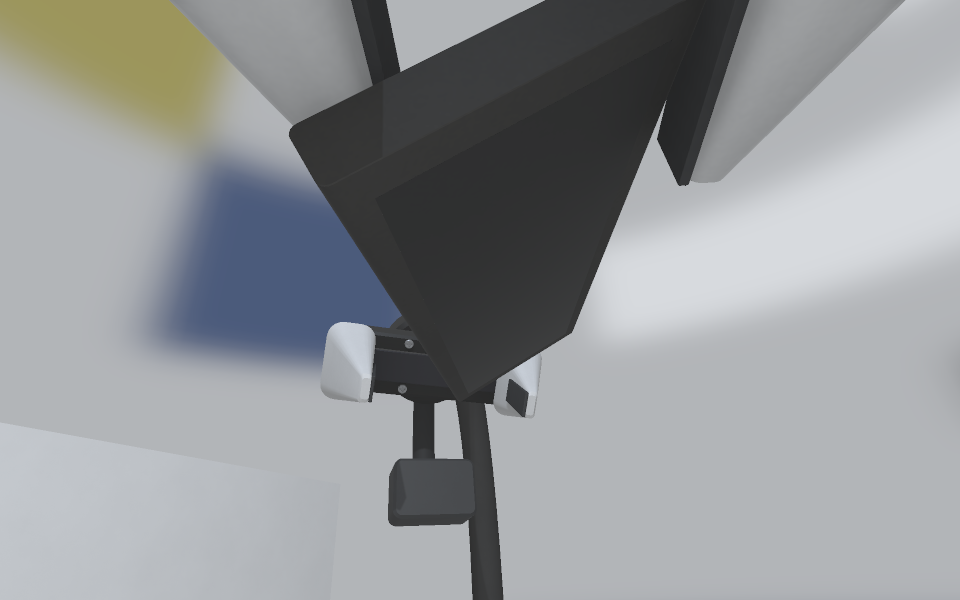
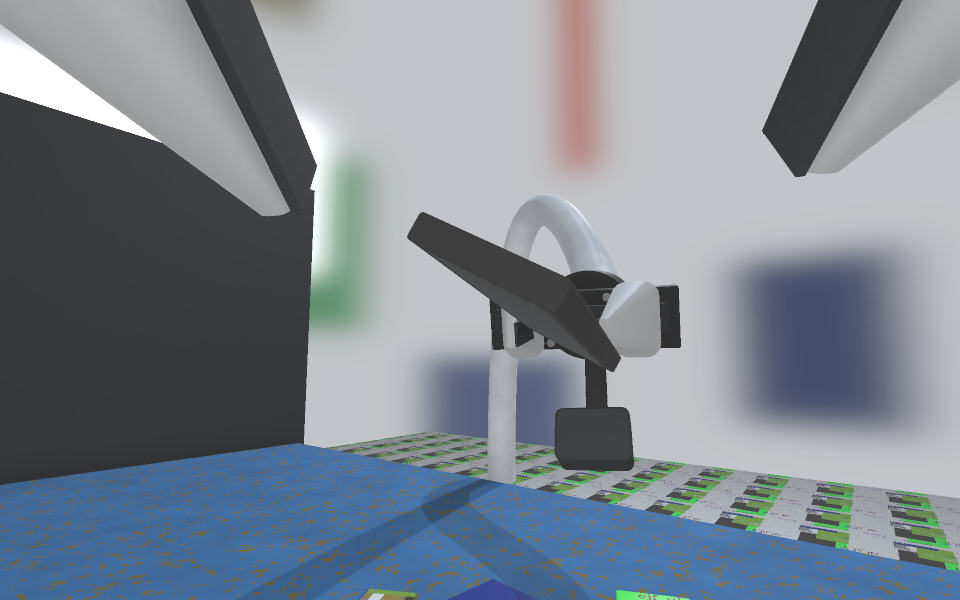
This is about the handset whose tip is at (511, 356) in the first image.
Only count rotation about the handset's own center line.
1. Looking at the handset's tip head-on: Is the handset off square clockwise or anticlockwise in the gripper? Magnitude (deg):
Clockwise, 28°

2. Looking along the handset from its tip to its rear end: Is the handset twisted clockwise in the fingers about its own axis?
Yes
